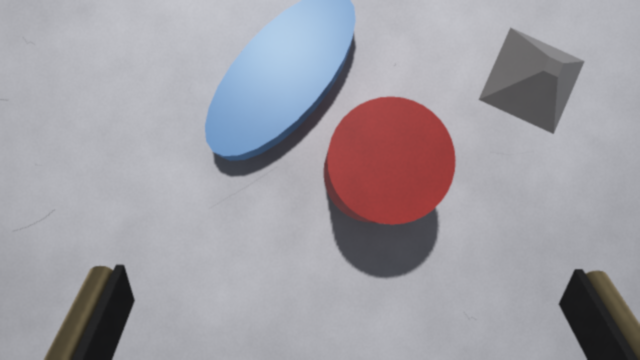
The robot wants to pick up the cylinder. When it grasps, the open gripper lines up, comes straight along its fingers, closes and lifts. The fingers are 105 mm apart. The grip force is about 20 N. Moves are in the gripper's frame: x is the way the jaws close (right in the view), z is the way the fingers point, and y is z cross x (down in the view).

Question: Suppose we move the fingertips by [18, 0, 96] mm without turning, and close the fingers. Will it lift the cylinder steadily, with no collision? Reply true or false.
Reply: true

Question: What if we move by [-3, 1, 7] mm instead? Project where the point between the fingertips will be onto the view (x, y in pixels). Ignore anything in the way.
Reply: [336, 267]

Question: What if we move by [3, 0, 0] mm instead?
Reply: [362, 284]

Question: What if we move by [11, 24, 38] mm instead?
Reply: [373, 246]

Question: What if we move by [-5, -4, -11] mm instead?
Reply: [332, 310]

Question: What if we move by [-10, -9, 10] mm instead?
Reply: [307, 227]
